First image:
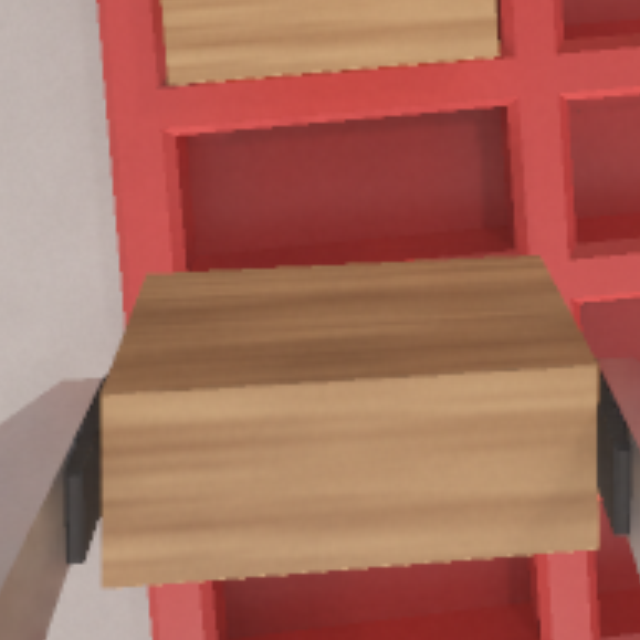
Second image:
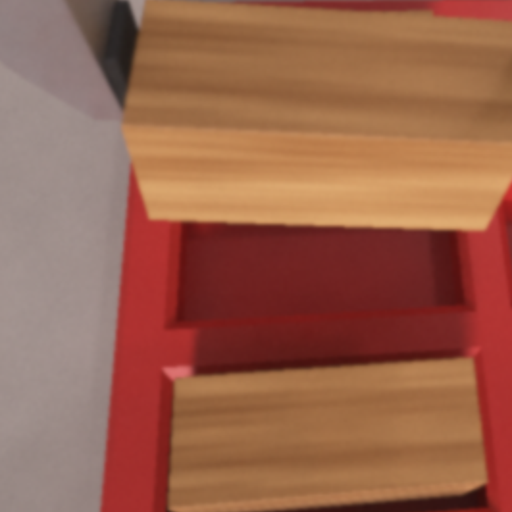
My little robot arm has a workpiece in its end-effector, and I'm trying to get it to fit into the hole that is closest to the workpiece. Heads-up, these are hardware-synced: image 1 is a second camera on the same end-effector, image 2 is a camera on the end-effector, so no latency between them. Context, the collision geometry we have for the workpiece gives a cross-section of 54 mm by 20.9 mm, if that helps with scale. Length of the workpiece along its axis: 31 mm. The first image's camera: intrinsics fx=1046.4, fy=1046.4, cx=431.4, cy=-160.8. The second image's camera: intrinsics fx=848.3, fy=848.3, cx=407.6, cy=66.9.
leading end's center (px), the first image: (347, 339)
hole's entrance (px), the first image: (348, 197)
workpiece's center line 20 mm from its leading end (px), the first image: (352, 420)
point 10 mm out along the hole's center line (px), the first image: (348, 220)
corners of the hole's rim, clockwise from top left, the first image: (173, 139), (508, 109), (517, 254), (185, 288)
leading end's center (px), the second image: (323, 167)
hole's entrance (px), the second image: (321, 247)
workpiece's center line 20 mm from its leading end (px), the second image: (329, 107)
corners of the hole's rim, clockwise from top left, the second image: (181, 193), (452, 182), (466, 302), (174, 319)
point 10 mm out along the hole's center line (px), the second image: (321, 231)
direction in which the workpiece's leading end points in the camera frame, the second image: [-0.13, 0.54, 0.83]
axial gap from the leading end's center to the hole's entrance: 46.1 mm
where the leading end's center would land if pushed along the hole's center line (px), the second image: (321, 253)
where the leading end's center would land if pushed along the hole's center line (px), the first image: (348, 205)
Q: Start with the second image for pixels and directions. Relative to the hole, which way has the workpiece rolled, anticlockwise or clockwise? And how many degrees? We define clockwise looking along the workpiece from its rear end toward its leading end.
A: clockwise, 4 degrees
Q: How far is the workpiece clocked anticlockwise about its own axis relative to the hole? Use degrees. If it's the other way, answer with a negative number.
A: -4
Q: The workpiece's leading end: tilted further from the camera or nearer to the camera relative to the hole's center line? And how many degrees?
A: nearer, 3 degrees
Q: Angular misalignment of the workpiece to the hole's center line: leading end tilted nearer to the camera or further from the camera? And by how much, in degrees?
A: nearer, 3 degrees
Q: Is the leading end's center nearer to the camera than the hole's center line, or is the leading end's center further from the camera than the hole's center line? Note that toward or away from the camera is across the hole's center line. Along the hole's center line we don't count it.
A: nearer
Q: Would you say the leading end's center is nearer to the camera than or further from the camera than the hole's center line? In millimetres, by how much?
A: nearer, 1.4 mm
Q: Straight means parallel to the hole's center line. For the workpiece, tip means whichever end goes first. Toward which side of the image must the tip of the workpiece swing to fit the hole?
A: Right
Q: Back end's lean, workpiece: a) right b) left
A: a
